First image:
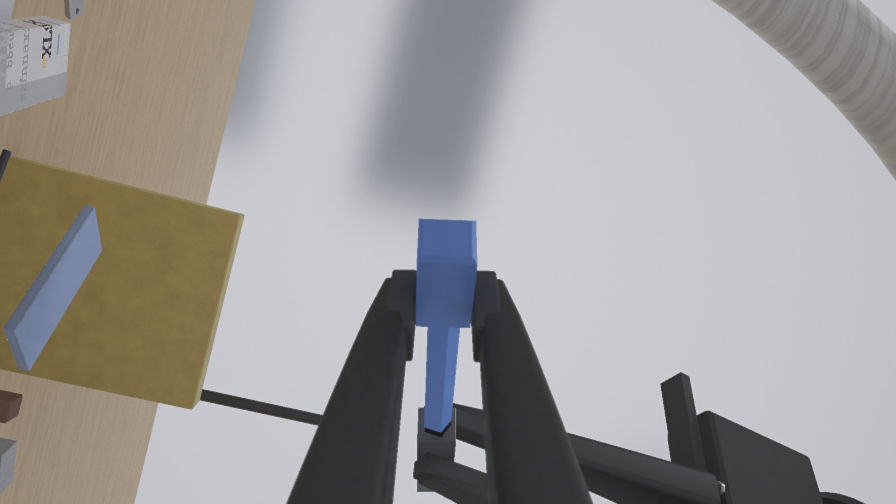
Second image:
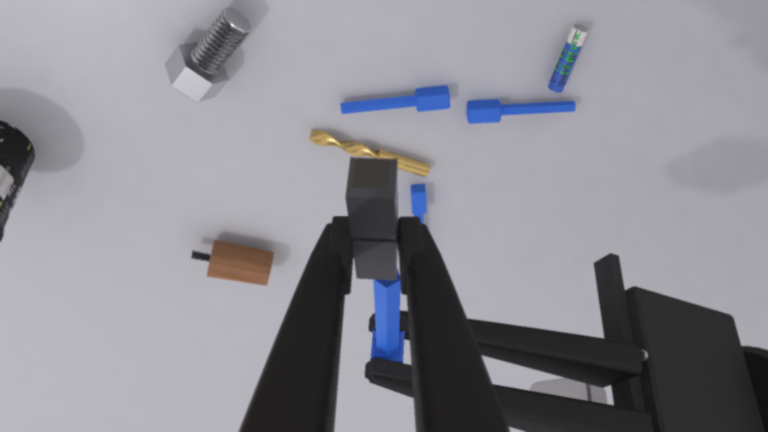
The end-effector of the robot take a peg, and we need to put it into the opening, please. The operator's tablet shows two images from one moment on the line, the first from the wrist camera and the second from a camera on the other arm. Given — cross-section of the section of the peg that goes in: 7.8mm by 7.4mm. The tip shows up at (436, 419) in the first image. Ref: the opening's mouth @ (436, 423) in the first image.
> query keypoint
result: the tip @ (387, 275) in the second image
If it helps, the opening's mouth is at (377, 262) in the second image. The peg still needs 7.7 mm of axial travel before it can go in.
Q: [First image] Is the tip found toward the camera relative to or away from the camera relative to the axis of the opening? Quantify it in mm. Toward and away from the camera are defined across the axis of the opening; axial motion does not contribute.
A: 2.4 mm toward
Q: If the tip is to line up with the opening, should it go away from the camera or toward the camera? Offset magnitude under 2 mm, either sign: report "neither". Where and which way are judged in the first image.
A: away
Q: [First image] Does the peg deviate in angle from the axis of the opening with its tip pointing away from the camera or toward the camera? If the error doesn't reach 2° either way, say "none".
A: none
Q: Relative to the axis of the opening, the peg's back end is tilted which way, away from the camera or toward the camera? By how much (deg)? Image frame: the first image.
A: 1° away
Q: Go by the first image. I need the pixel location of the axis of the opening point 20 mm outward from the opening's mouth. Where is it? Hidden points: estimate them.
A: (438, 389)
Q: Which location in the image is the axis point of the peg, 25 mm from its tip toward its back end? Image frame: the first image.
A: (439, 371)
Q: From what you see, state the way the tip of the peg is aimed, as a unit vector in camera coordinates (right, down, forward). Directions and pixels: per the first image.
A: [-0.04, 0.66, 0.75]
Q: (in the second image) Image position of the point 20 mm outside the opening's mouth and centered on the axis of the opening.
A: (380, 294)
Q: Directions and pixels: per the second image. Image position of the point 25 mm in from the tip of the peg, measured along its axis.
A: (387, 312)
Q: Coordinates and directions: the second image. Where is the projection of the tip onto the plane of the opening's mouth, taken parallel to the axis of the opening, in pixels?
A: (386, 261)
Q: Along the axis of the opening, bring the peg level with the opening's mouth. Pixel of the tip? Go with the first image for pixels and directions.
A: (435, 431)
